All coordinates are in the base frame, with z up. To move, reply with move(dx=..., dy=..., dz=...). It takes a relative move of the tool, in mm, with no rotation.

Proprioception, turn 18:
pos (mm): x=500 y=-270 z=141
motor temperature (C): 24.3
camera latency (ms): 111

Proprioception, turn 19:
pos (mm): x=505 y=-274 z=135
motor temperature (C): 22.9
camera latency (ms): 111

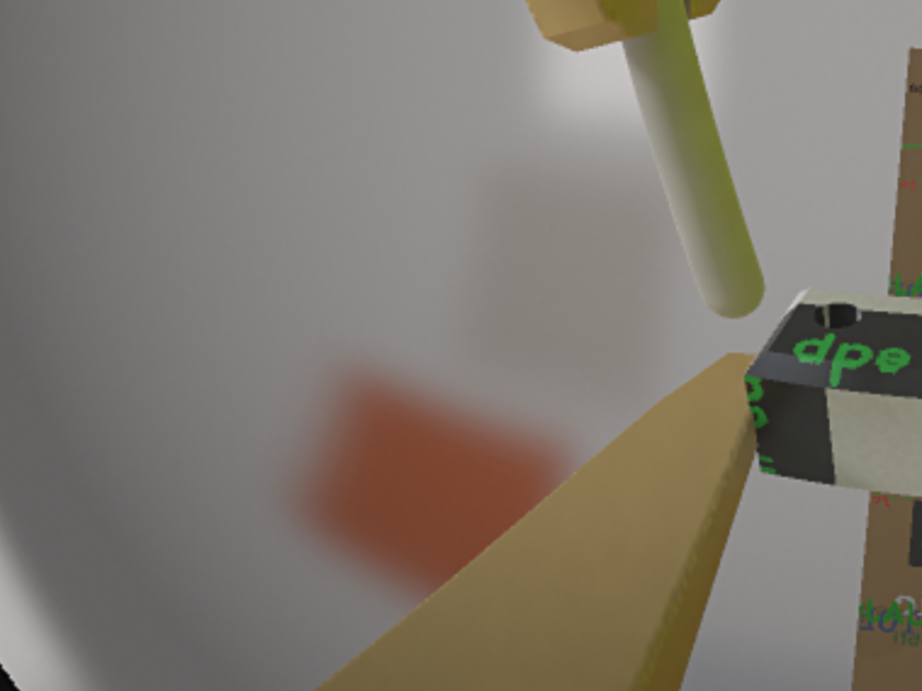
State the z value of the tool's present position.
135 mm
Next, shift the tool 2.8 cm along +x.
move(dx=28, dy=0, dz=0)
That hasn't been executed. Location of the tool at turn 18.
x=500 y=-270 z=141
